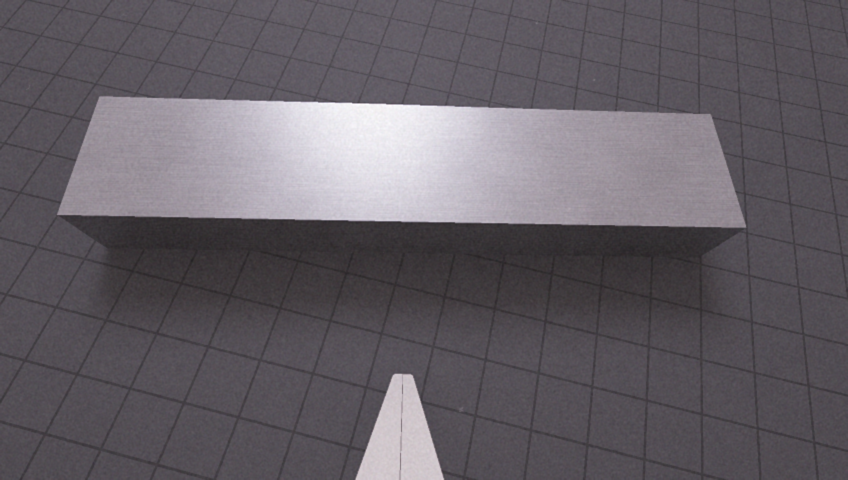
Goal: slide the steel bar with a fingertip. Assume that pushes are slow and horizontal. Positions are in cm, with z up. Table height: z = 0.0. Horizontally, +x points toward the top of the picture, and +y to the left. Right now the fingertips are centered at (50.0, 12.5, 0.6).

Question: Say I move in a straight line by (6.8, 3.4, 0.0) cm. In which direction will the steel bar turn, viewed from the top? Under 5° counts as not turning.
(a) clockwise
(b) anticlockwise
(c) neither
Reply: a

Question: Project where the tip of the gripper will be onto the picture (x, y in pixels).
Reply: (307, 170)

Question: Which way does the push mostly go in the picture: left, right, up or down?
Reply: up

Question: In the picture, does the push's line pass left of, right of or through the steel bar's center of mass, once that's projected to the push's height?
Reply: Left of it

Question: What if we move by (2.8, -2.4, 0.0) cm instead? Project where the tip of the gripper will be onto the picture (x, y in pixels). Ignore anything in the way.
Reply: (483, 287)

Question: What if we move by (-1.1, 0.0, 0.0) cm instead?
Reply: (403, 424)
